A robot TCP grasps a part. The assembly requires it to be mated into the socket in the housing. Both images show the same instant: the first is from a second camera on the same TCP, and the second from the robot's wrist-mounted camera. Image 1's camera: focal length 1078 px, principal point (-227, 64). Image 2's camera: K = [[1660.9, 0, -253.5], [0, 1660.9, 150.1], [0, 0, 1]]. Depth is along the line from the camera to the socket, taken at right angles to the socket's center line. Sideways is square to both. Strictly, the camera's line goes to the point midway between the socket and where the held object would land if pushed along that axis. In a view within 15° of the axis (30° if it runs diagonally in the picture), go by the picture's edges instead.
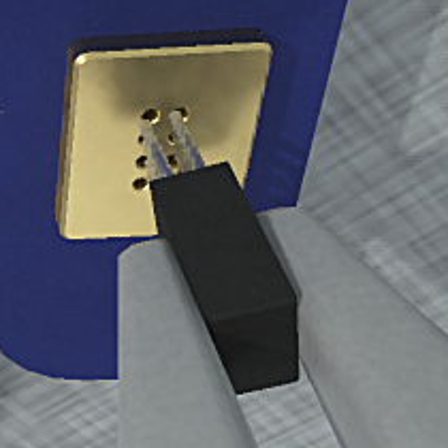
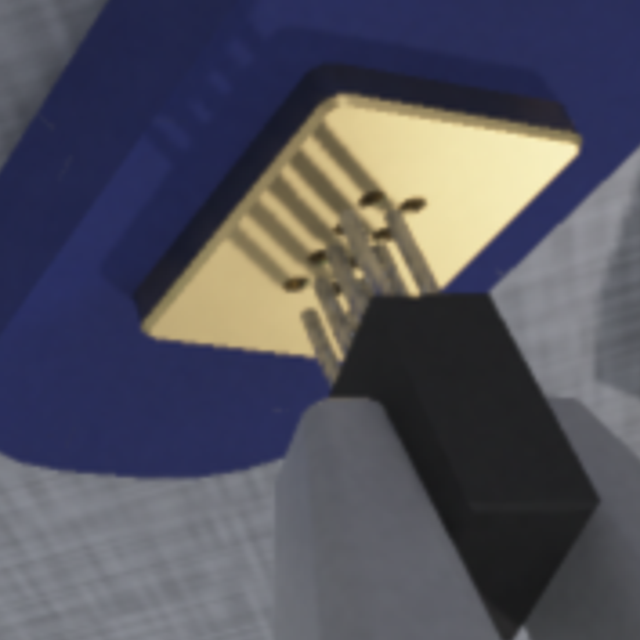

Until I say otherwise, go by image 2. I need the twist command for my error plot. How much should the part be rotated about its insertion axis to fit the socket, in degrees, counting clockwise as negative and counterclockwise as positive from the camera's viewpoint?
-14°
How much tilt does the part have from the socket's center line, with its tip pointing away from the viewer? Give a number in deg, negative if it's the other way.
8
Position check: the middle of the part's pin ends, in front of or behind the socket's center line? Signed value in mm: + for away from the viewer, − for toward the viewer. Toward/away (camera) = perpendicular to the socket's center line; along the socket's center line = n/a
0.6
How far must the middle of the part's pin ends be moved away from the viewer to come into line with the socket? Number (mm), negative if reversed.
-0.6
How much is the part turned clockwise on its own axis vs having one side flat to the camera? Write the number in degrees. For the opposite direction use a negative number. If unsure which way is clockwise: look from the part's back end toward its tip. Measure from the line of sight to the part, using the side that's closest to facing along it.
32
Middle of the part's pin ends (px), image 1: (163, 148)
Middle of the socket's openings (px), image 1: (160, 150)
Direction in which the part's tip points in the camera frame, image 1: [-0.05, -0.66, 0.75]
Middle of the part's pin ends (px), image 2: (349, 266)
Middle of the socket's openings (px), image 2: (352, 246)
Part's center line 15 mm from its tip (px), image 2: (450, 486)
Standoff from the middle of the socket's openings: 0.8 mm
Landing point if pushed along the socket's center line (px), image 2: (345, 255)
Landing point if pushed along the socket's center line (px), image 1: (161, 143)
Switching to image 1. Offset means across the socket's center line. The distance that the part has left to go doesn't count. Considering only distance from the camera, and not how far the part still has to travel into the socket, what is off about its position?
It is too close to the camera
